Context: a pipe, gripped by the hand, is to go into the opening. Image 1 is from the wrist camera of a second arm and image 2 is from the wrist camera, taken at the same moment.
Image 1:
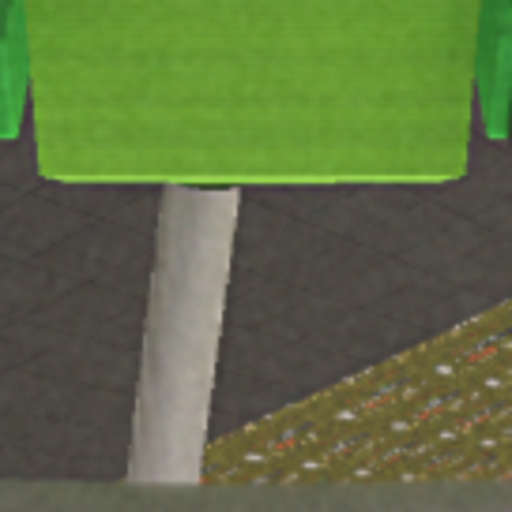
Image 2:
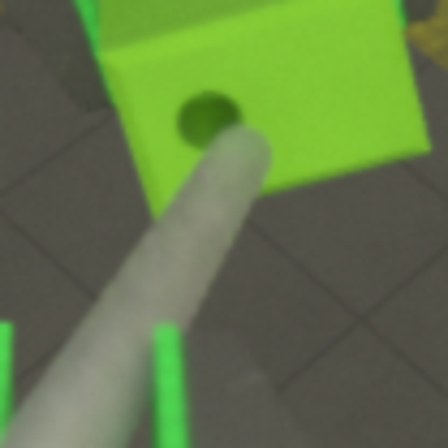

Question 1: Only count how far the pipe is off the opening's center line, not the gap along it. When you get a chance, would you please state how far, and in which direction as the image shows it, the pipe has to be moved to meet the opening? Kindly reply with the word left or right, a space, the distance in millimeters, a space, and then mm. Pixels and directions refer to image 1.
left 2.7 mm
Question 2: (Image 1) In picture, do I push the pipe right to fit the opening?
No
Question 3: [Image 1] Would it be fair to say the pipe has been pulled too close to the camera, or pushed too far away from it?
pushed
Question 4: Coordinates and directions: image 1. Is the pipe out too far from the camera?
Yes
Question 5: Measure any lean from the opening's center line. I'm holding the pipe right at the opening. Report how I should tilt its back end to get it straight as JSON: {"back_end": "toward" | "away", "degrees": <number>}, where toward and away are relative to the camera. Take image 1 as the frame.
{"back_end": "away", "degrees": 15}
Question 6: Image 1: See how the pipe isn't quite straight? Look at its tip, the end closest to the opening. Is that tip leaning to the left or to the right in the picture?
Right
